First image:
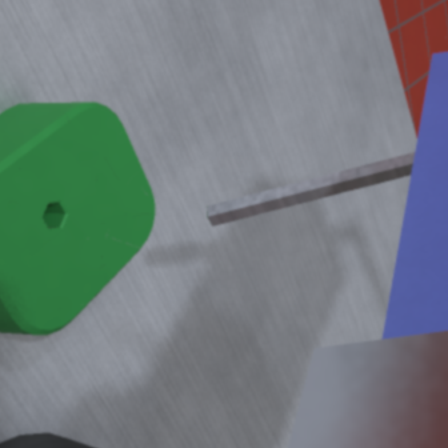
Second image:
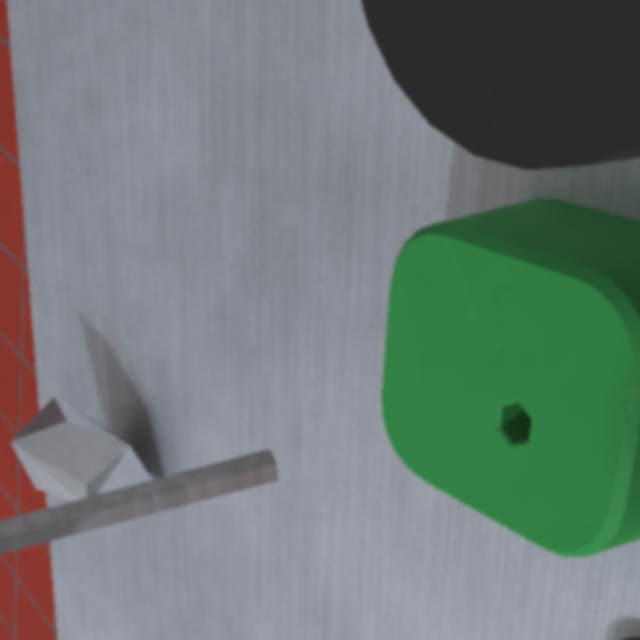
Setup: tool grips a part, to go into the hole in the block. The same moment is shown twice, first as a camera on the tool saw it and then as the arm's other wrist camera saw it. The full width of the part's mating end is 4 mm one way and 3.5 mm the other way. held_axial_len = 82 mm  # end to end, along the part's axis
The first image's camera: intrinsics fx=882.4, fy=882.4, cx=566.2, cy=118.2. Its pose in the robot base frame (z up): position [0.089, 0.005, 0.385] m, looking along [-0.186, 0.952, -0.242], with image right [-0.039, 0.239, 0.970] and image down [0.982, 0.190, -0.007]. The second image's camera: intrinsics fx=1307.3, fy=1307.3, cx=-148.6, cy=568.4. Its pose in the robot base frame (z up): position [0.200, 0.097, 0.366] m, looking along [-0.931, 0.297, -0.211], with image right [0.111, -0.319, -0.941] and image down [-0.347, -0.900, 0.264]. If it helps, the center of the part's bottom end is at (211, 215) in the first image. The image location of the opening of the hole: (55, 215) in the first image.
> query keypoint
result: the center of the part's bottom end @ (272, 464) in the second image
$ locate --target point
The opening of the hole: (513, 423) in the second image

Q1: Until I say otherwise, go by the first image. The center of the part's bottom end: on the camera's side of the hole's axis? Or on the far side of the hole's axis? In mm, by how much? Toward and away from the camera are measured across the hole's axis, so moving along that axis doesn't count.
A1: Far side, 3.2 mm
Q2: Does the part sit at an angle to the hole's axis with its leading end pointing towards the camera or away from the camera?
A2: Towards
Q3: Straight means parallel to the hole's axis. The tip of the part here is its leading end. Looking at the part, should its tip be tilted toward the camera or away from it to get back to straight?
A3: away
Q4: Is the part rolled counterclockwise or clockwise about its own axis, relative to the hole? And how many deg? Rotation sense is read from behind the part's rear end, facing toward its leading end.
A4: 0°
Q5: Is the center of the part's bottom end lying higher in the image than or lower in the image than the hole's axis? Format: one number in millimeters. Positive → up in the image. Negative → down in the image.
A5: +0.5
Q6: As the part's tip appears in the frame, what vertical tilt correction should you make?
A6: Tip tilted up
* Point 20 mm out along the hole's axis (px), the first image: (156, 217)
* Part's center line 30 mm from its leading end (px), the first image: (382, 171)
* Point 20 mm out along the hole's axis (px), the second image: (355, 469)
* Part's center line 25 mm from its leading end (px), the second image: (41, 526)
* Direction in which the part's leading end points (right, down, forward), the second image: [0.96, -0.26, -0.08]
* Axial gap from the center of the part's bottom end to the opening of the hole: 28.2 mm
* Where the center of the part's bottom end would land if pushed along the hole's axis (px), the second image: (495, 401)
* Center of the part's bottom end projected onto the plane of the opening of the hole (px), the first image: (70, 212)
